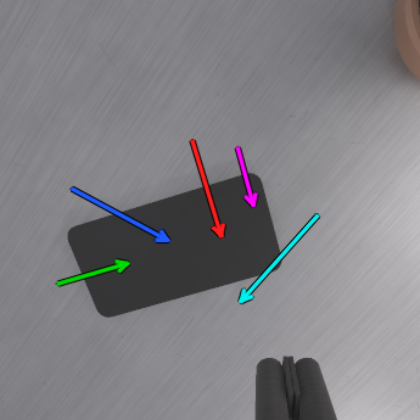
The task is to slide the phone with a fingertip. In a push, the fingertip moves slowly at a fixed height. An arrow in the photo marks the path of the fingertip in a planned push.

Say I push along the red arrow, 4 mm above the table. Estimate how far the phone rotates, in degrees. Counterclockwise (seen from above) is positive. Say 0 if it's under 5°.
-26
